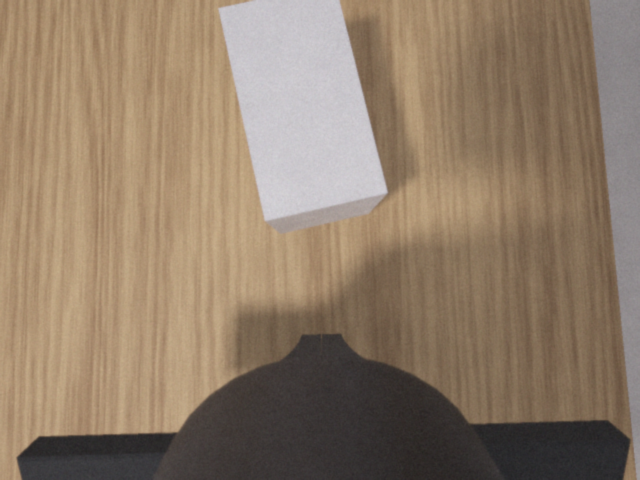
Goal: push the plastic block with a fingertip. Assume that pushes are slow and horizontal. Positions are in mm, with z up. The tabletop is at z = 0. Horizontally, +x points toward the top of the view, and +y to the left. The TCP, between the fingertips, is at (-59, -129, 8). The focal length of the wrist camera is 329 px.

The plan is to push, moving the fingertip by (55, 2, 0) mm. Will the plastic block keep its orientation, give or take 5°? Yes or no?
Yes

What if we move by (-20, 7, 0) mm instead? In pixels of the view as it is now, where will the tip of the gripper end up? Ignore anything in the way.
(300, 413)
